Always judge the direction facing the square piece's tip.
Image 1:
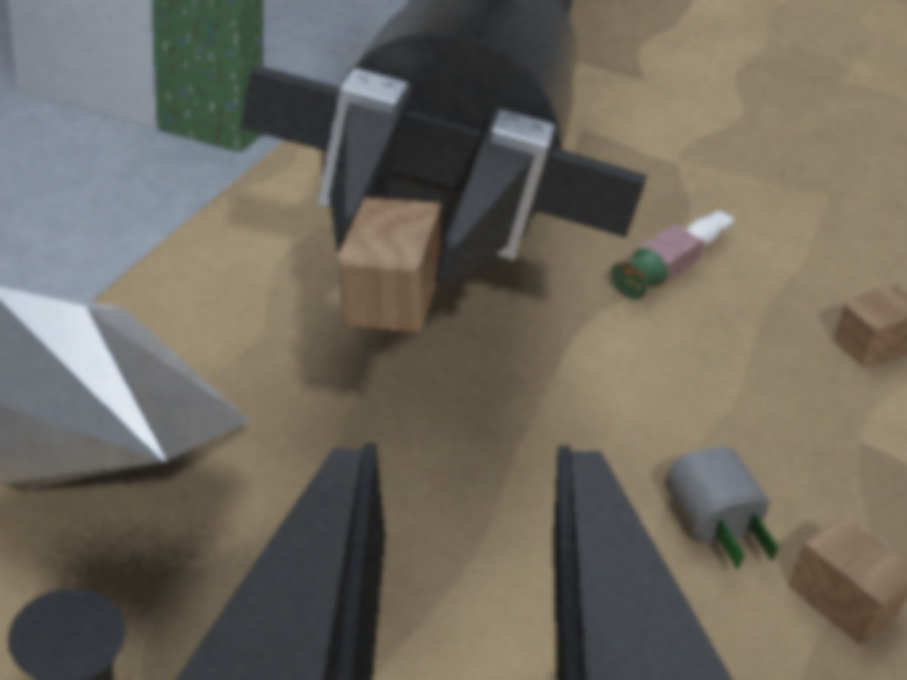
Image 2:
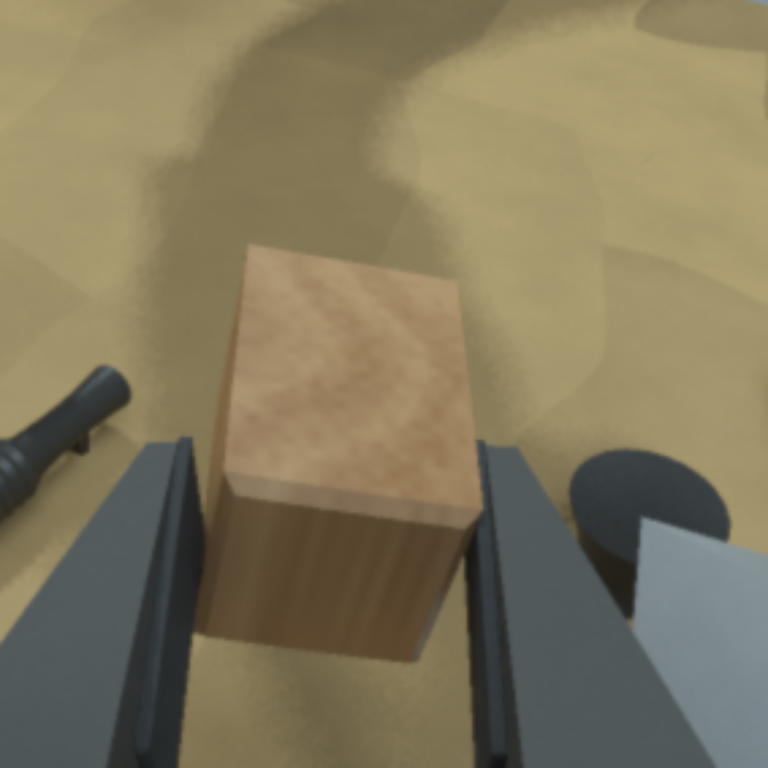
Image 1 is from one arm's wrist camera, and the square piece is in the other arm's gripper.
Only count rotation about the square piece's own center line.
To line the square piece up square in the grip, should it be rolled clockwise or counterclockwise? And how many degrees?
Clockwise, 12°
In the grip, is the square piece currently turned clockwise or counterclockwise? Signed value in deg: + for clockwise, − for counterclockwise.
-12
